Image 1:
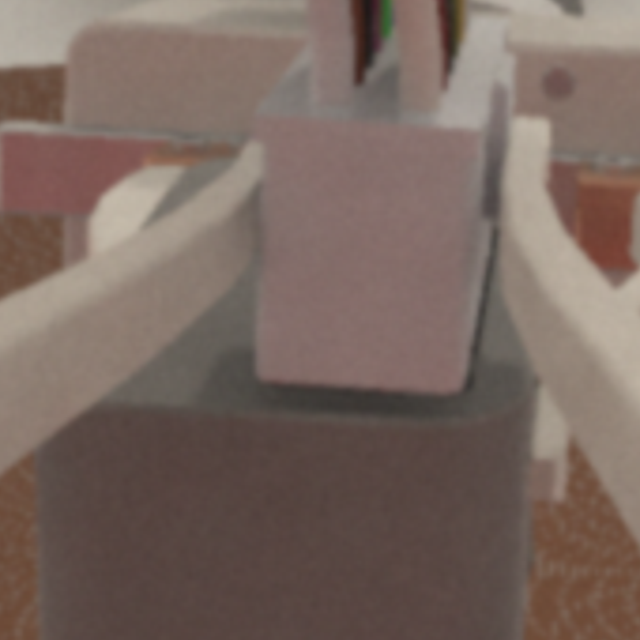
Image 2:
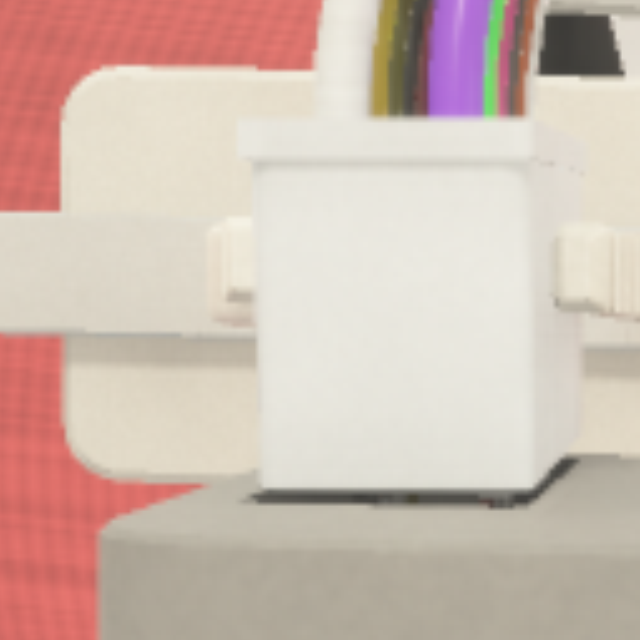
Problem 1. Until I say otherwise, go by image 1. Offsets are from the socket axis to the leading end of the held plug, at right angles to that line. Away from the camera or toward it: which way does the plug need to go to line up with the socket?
away
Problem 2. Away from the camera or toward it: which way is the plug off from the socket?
toward
